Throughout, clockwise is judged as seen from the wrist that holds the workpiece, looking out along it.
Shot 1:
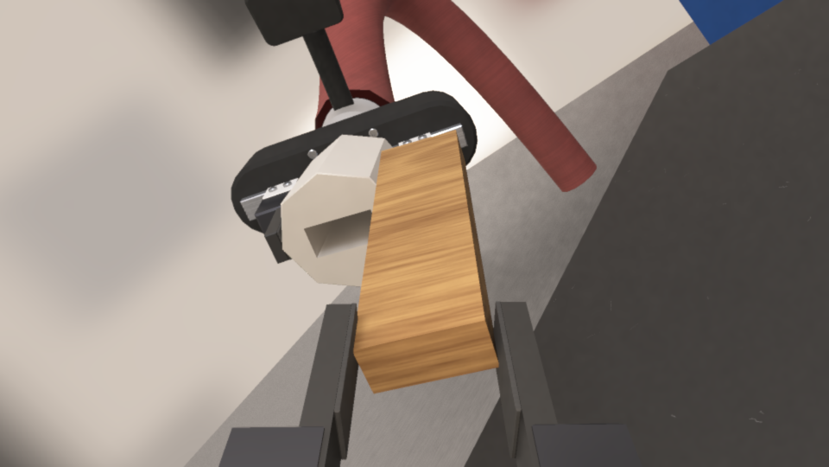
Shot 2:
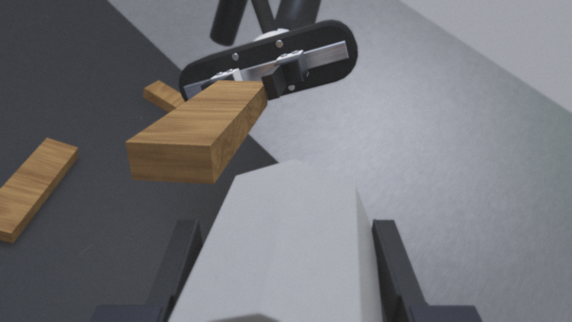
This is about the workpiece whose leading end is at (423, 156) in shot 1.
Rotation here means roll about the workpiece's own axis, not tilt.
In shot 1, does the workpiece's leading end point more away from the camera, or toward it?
Away
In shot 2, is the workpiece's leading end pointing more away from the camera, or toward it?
Toward
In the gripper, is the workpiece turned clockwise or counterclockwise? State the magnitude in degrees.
16 deg counterclockwise
